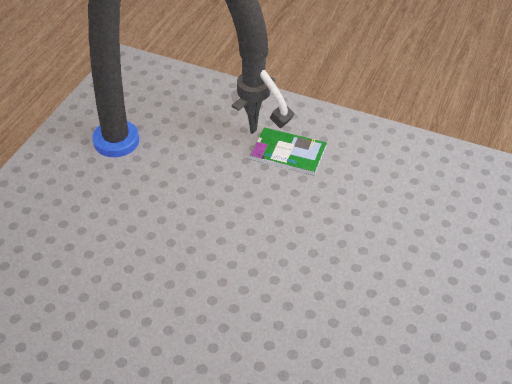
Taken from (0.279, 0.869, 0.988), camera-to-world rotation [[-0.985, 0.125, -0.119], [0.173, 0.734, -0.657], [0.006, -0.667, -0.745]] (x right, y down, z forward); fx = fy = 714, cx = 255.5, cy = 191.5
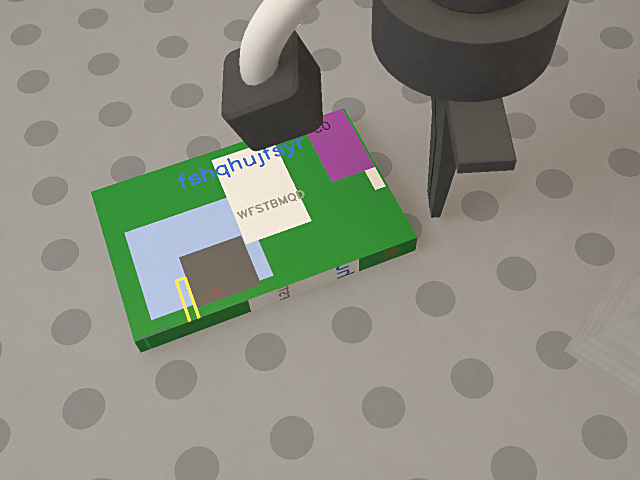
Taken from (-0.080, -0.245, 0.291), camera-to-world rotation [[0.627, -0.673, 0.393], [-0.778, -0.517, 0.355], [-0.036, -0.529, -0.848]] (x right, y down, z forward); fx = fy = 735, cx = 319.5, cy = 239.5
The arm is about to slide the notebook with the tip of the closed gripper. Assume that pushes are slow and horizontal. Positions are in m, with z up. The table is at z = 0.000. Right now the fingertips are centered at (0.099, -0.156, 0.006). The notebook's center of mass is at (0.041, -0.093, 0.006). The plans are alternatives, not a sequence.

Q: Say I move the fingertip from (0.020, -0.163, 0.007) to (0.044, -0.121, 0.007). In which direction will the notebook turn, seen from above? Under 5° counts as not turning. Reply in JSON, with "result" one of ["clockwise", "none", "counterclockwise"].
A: {"result": "counterclockwise"}

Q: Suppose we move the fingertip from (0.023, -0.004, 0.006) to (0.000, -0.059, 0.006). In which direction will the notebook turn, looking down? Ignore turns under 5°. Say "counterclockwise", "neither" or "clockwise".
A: counterclockwise

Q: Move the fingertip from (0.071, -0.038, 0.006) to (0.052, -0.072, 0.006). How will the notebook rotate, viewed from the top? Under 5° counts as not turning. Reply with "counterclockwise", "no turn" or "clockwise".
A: no turn
